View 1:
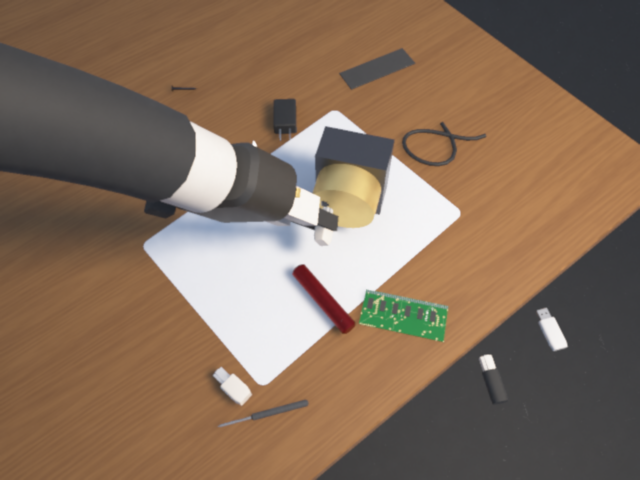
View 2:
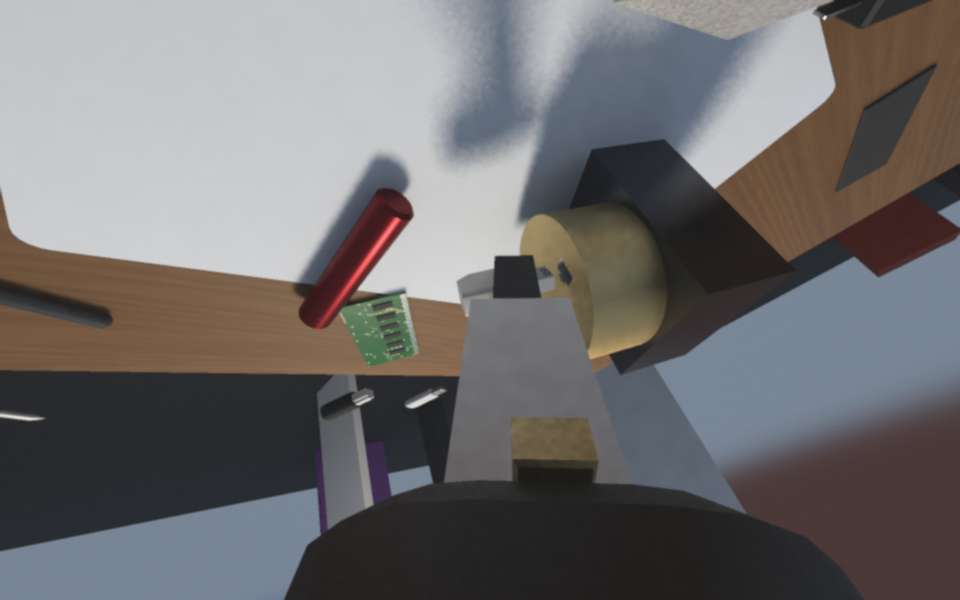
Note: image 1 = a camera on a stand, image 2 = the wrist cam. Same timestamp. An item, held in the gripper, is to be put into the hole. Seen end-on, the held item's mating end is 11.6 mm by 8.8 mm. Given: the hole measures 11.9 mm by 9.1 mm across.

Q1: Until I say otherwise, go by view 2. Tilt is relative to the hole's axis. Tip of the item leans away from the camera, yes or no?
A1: No
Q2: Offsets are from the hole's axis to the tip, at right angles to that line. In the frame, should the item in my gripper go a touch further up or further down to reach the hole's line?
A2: up
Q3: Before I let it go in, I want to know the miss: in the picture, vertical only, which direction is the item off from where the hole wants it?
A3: Down
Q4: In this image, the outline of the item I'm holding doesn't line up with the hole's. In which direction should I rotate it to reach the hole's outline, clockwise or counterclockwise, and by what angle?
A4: Clockwise, 27.7°.
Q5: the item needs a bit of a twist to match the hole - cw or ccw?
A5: cw
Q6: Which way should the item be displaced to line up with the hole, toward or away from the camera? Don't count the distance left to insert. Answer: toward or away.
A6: toward
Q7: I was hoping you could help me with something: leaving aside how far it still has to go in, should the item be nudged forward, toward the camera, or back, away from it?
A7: forward
